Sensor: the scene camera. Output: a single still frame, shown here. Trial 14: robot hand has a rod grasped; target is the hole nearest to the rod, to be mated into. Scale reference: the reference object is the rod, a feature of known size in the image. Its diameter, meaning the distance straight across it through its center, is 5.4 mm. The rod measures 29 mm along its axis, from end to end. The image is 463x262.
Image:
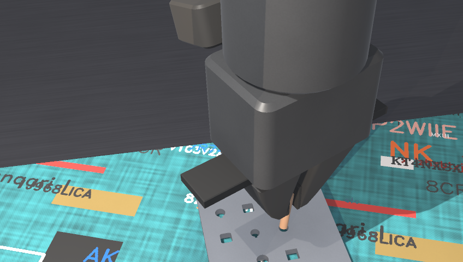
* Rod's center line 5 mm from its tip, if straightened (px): (283, 221)
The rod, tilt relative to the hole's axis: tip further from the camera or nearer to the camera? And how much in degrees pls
Nearer, 5°
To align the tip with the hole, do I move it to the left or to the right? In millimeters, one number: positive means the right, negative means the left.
0
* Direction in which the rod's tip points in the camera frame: [-0.08, 0.79, 0.61]
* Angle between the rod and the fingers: 8°
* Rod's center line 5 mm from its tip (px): (284, 220)
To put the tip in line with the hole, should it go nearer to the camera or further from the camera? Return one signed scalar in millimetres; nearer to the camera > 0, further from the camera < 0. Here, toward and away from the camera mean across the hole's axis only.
0
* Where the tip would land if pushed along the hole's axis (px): (283, 228)
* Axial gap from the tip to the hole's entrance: 2 mm
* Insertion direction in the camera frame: [0.03, 0.74, 0.68]
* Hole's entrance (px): (283, 227)
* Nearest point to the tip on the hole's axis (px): (283, 226)
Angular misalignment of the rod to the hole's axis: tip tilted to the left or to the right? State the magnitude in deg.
Left, 6°
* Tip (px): (283, 226)
